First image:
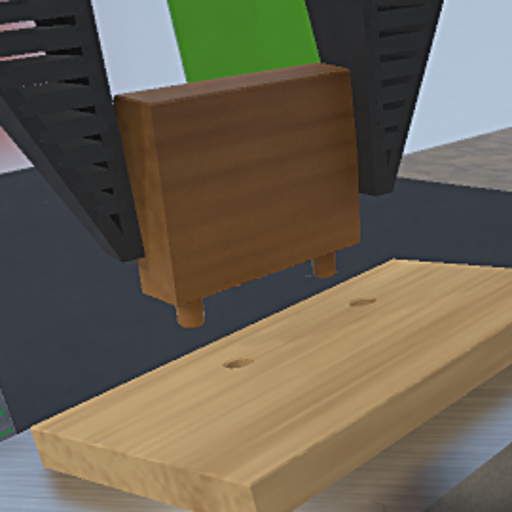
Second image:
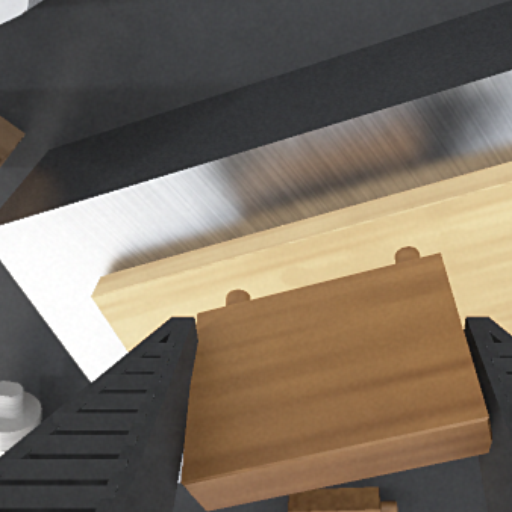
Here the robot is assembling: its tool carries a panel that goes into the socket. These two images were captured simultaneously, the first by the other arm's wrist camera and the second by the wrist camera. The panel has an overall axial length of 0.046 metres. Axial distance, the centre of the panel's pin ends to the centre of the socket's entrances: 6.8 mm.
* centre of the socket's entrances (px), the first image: (304, 329)
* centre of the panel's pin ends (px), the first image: (262, 297)
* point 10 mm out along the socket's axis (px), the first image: (295, 286)
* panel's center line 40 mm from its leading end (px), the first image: (245, 110)
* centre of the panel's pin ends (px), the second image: (321, 275)
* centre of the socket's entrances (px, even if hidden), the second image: (339, 289)
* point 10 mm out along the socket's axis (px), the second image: (339, 317)
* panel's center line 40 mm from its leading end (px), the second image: (335, 437)
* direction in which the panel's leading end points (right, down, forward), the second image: [-0.07, -0.67, 0.74]
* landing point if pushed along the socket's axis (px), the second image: (321, 257)
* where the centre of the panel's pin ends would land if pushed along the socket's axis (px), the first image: (269, 327)
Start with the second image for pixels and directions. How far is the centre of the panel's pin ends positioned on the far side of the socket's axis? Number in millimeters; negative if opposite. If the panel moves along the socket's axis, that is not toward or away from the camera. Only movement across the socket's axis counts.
-9.2
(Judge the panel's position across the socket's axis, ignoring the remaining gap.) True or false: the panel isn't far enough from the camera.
True
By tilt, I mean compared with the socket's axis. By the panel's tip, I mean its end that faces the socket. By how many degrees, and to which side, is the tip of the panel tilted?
5° to the left
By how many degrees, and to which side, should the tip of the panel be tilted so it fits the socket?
5° to the right
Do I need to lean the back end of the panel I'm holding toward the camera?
Yes.
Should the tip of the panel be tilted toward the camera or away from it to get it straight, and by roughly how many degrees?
Away from the camera, 9°
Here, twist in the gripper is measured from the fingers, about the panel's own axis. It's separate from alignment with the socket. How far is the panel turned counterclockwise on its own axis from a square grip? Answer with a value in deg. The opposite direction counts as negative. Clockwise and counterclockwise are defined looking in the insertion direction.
16
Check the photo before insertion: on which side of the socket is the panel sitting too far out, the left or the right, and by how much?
The left, 4.1 mm
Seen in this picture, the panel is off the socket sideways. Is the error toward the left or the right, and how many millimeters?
Toward the left, 4.1 mm
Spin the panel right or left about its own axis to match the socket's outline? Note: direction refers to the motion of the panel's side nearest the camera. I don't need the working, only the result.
left
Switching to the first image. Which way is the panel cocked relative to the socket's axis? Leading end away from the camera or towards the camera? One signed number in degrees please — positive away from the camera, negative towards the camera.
6
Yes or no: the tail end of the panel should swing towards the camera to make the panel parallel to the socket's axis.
no
